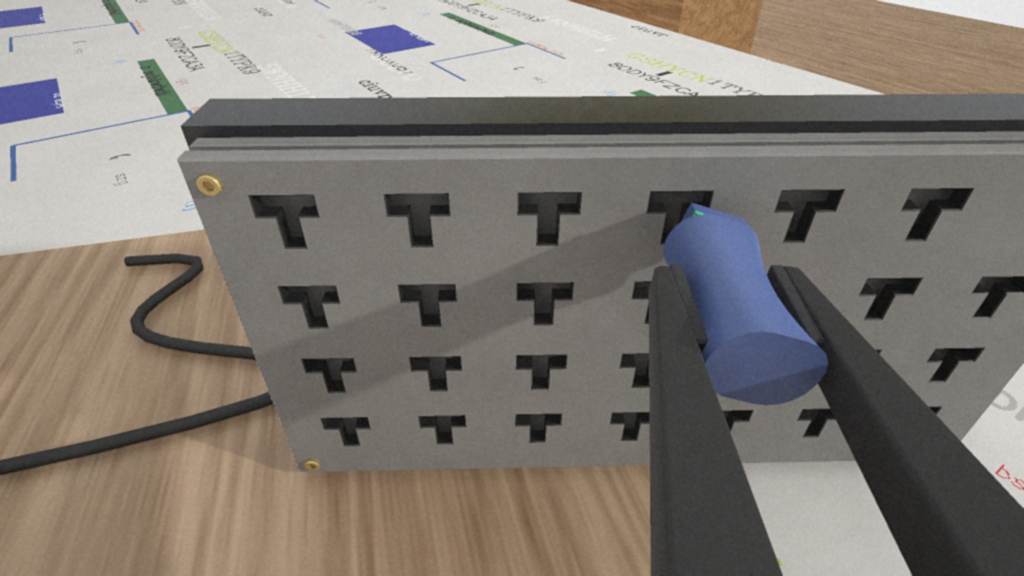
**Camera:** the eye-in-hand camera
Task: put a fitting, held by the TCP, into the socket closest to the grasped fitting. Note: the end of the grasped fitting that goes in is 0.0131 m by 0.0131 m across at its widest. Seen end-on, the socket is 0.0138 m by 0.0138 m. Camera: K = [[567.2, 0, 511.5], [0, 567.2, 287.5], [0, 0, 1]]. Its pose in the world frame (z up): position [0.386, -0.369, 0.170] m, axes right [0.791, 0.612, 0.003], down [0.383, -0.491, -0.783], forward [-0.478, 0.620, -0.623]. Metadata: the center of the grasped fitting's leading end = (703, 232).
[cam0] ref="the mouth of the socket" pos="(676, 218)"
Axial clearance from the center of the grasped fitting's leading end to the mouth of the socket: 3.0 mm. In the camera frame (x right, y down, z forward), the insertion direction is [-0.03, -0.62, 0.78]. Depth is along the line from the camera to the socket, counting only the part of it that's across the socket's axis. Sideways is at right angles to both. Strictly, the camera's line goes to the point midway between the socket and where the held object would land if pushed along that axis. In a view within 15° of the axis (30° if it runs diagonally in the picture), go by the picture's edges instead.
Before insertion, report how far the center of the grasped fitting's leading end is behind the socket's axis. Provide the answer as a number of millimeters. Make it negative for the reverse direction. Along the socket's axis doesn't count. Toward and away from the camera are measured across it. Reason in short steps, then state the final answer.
Tip at (703, 232), socket at (676, 218)
Gap along the axis ≈ 3.0 mm
Pushed straight in, it lands at (699, 226)
Its miss has a component of 16.9 px away from the viewer
Scale that way ≈ 3.45 px/mm
Offset = 16.9 / 3.45 = 4.9 mm
=> 4.9
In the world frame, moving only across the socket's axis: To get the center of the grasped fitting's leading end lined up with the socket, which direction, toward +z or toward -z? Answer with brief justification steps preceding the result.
Move to the right ≈ -3.8 mm, along [0.66, 0.54, 0.53]
Move away from the viewer ≈ -4.9 mm, along [0.41, 0.34, -0.85]
z: -3.8 × 0.53 + -4.9 × -0.85 = 2.2 mm
=> +z
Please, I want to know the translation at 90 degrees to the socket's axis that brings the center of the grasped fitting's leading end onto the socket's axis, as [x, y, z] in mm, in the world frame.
[-4.5, -3.7, 2.1]
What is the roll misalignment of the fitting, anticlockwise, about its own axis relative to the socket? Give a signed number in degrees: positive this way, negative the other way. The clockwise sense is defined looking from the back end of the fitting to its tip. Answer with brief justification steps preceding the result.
Across its tip, its midline runs from (690, 254) to (716, 210)
Matched to the socket, that would run from (697, 255) to (709, 209)
So it's rolled about 17° clockwise
=> -17
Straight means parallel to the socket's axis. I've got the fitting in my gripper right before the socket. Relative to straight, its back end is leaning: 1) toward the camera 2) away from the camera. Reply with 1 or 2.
1
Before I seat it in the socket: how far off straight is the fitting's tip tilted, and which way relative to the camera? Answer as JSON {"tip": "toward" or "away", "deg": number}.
{"tip": "away", "deg": 2}
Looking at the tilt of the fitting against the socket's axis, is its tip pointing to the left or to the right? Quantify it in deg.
Right, 2°
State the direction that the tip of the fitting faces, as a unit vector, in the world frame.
[-0.59, 0.81, -0.01]
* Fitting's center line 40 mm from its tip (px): (757, 356)
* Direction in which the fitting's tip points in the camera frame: [0.03, -0.61, 0.79]
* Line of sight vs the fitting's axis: 36°
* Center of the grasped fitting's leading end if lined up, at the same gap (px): (679, 225)
